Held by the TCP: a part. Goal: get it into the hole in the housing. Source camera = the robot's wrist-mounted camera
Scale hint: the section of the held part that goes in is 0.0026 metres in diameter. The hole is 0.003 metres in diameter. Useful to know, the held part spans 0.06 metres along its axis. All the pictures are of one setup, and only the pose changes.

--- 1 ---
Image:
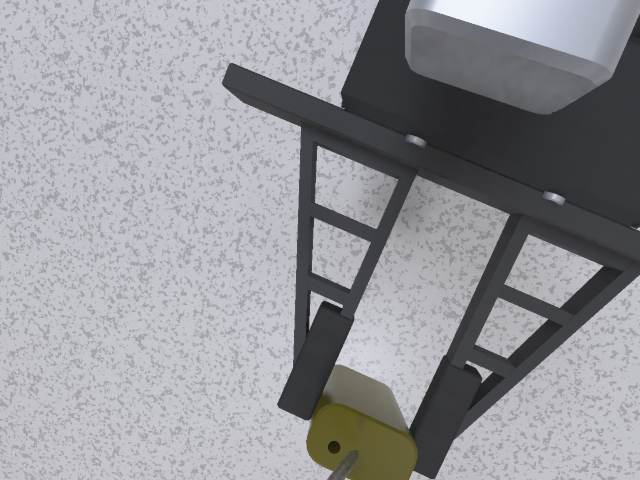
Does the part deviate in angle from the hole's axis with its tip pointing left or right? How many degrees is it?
right, 17°
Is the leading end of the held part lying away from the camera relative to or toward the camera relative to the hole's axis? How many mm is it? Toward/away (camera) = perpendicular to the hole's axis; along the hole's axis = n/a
toward, 0.2 mm
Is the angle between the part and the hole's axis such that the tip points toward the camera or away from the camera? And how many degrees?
toward, 1°
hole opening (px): [334, 447]

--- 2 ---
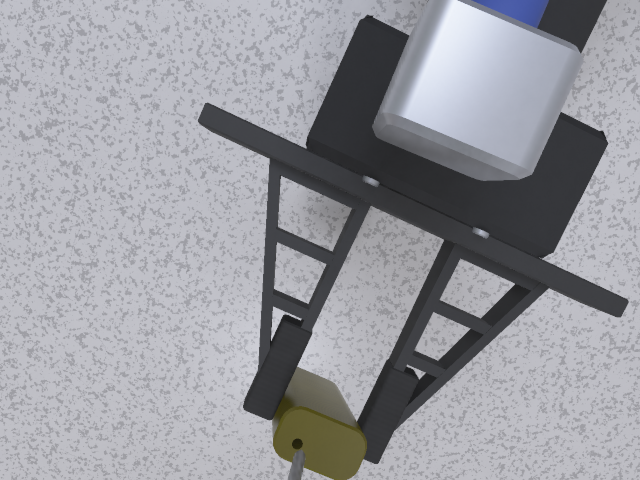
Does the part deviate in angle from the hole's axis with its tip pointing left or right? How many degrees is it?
right, 9°
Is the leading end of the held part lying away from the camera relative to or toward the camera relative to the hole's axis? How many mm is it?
toward, 6.0 mm
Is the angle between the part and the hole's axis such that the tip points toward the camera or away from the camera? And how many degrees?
away, 4°
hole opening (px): [297, 444]

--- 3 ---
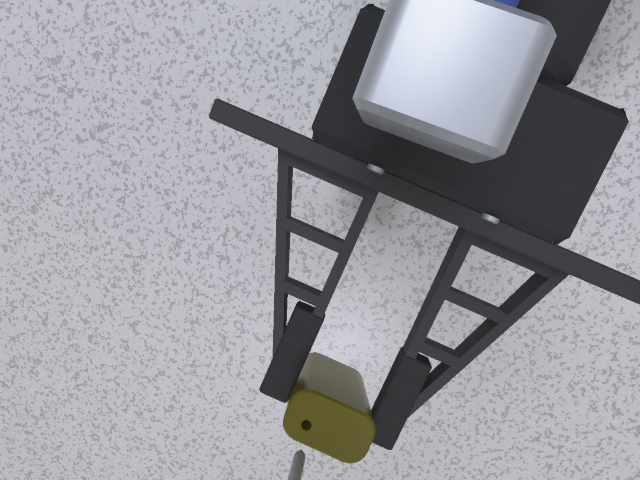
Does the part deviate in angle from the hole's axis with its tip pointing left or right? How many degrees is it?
right, 2°
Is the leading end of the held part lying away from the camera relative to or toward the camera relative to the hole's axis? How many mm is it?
toward, 2.7 mm
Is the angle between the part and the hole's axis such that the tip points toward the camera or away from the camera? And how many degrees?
away, 2°
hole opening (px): [306, 425]

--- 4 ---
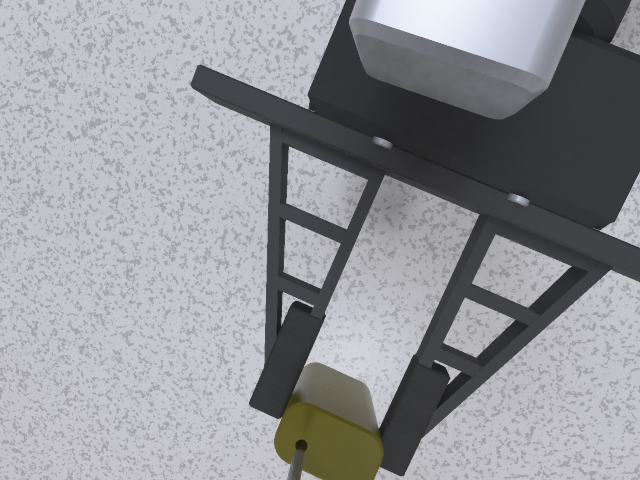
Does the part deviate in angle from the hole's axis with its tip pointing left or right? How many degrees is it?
0°
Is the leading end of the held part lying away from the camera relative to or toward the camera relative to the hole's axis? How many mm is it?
0.0 mm
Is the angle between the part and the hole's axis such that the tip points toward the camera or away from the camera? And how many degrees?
0°
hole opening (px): [301, 445]

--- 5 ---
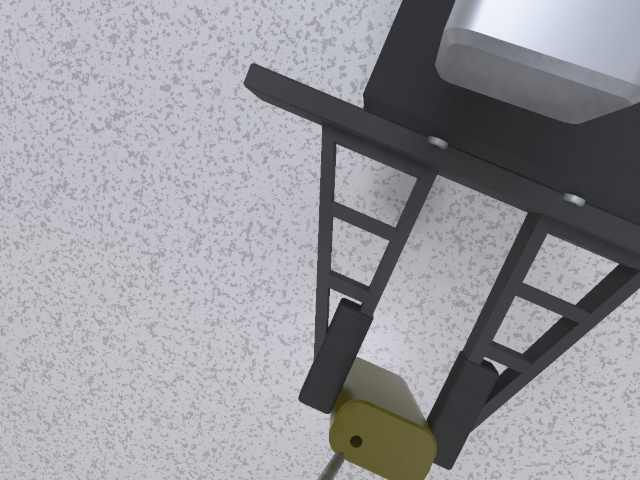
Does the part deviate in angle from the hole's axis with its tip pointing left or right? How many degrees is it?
right, 13°
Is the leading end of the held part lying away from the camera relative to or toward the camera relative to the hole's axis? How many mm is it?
away, 0.1 mm
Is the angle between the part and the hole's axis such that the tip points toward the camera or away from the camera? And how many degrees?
away, 3°
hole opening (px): [356, 441]

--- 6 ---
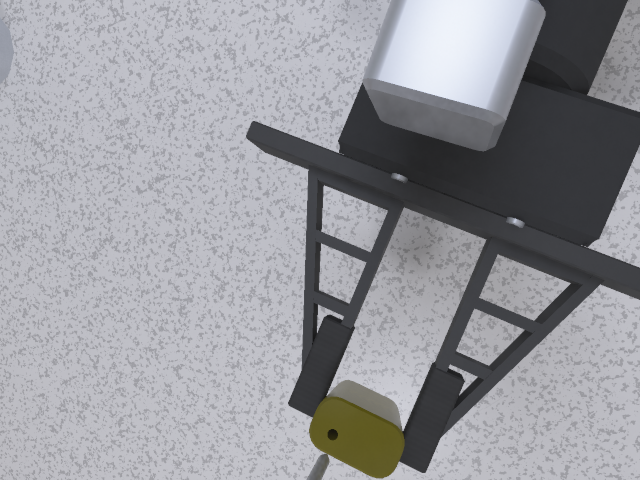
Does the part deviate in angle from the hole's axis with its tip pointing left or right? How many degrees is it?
right, 3°
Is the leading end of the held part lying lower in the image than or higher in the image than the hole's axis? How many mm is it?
lower, 0.2 mm
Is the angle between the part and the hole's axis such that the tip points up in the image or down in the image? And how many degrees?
up, 5°
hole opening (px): [332, 434]

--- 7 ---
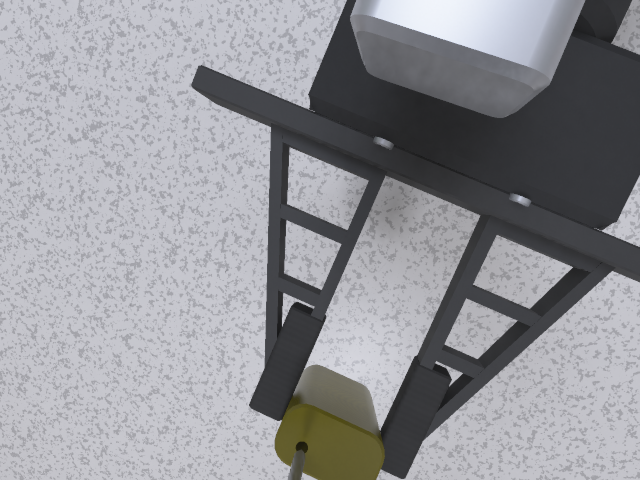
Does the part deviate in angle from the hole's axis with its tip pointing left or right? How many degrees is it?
0°
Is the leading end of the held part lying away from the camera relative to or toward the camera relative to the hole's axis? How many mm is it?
0.0 mm
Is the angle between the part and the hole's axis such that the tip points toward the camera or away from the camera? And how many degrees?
0°
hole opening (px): [301, 447]

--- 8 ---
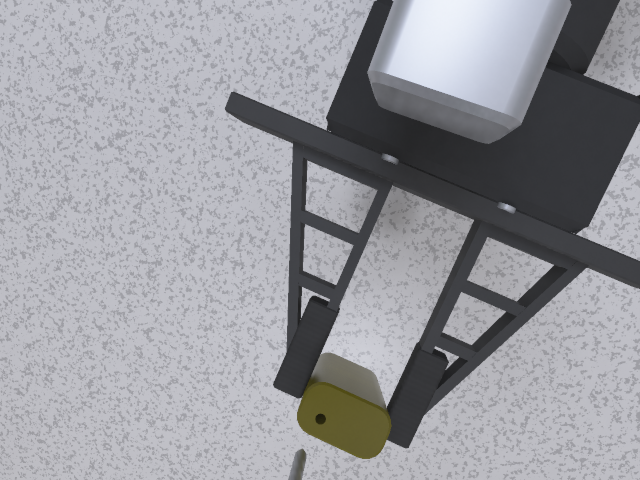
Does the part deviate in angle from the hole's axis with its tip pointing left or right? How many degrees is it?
0°
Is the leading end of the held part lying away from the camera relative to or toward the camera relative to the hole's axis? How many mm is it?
away, 1.2 mm
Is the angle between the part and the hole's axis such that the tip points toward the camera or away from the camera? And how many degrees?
0°
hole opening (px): [320, 419]
